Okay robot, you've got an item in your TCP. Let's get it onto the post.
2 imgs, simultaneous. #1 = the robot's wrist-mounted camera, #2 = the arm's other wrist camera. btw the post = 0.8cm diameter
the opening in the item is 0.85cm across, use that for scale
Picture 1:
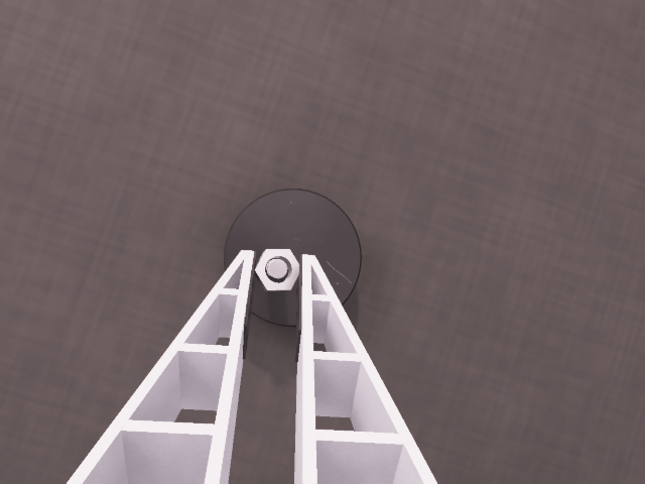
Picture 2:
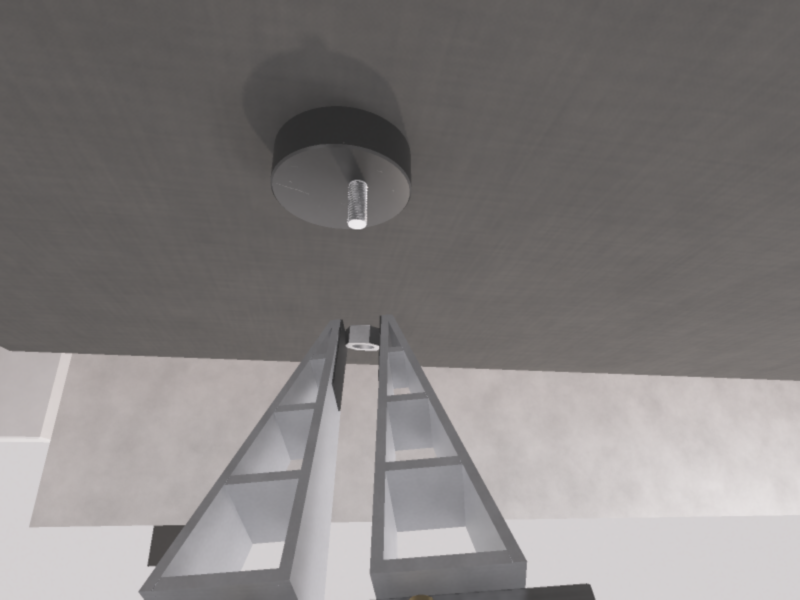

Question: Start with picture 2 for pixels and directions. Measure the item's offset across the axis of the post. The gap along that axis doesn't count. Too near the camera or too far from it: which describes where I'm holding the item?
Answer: Too near the camera.
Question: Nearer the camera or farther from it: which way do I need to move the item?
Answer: Farther from it.
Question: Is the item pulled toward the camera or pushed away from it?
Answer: pulled
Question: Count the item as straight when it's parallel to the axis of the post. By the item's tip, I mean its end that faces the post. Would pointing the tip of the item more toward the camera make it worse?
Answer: Yes
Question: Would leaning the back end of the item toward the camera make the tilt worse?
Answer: No
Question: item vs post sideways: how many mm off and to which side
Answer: 4 mm, right
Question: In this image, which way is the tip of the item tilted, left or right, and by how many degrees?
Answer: Right, 3.0 degrees
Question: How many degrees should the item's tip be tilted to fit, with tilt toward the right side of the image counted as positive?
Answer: -3.0°
